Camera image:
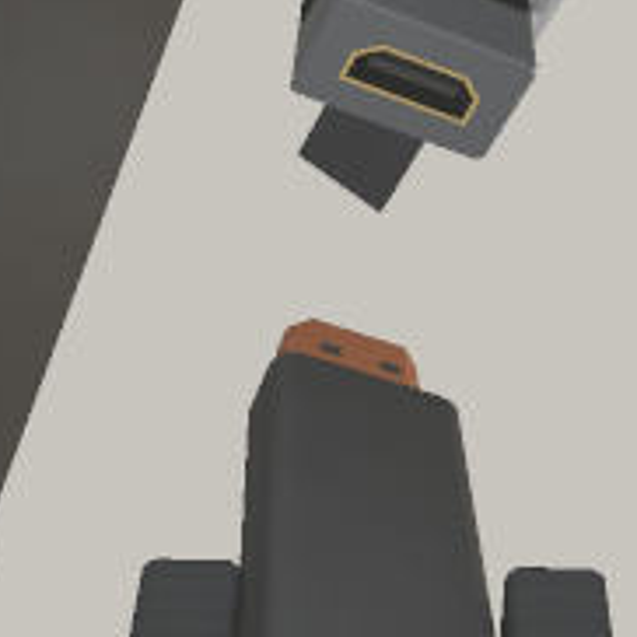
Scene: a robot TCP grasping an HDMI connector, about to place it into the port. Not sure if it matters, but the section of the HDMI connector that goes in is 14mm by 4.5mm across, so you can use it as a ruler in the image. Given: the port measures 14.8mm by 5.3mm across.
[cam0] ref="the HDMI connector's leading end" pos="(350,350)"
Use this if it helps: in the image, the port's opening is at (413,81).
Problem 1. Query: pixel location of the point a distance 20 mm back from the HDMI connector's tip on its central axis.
(358,499)
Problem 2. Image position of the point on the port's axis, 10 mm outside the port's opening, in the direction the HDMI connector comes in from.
(412,142)
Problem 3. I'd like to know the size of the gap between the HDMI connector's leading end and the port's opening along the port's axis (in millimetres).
26.5
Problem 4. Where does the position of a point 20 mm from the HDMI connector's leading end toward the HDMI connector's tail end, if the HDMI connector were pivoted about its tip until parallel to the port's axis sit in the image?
(338,542)
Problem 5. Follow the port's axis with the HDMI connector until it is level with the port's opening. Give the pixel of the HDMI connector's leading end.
(361,163)
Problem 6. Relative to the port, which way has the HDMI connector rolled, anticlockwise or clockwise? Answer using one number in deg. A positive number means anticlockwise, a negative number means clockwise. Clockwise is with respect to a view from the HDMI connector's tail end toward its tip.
2
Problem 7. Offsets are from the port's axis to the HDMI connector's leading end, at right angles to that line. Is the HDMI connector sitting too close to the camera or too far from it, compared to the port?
Too far
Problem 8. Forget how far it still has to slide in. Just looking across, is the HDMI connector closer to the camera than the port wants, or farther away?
farther away
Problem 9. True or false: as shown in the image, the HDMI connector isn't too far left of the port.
False
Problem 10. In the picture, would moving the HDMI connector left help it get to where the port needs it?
No
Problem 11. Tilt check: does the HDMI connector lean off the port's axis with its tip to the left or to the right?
left
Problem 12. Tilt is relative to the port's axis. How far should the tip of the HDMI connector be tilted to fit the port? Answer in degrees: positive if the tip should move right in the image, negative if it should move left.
+5°
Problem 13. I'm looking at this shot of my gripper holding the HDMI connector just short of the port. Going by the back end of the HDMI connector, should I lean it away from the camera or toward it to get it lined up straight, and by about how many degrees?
Away from the camera, 14°
